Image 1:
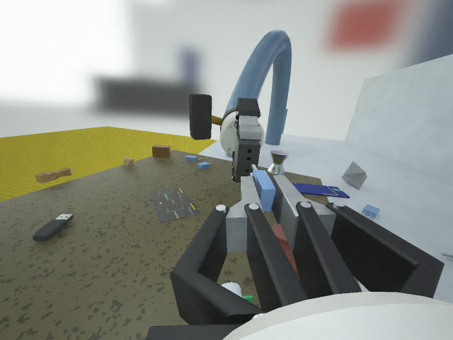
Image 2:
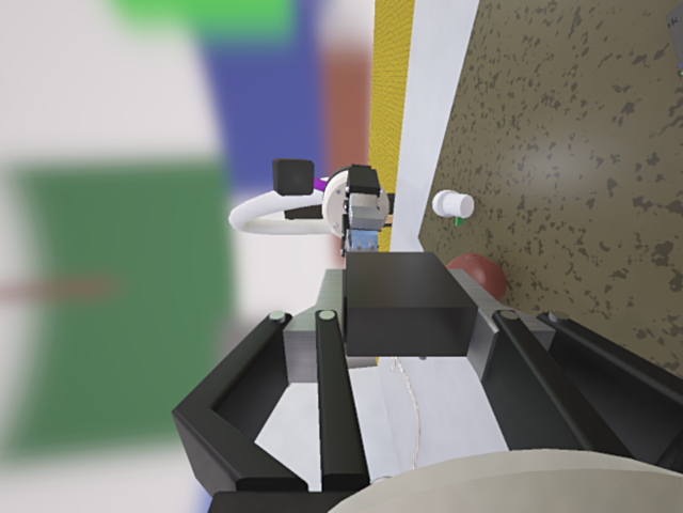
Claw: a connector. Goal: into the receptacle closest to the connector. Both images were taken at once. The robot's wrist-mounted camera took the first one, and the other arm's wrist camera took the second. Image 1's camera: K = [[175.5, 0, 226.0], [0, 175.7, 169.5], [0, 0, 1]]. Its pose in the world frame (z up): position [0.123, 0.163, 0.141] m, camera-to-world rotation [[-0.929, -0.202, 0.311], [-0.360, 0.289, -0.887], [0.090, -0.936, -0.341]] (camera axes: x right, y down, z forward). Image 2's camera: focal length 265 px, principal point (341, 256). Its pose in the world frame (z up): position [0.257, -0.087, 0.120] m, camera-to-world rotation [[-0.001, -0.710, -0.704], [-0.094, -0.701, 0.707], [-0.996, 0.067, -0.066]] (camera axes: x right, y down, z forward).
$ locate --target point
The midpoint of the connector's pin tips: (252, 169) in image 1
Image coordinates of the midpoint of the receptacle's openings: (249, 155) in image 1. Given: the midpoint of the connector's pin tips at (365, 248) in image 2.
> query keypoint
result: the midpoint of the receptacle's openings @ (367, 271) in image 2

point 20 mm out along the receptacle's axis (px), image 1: (251, 163)
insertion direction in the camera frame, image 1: [0.00, -0.42, 0.91]
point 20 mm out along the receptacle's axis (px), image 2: (364, 255)
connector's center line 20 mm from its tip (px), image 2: (364, 240)
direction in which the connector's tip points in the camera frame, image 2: [-0.04, 0.30, -0.95]
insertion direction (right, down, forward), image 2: [0.00, 0.40, -0.92]
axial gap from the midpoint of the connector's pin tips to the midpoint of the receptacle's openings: 29.6 mm
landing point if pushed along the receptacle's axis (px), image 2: (370, 270)
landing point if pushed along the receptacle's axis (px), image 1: (248, 157)

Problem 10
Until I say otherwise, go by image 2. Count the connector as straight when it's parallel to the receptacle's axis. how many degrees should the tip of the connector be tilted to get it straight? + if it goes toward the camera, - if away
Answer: -6.2°

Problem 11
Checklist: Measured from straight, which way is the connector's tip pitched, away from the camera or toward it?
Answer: The tip is pitched 6.2° toward the camera.

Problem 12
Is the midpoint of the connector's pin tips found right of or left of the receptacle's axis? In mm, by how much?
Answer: 1.9 mm right

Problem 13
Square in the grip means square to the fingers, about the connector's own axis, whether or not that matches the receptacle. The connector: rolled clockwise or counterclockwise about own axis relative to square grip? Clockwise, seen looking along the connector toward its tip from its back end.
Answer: clockwise
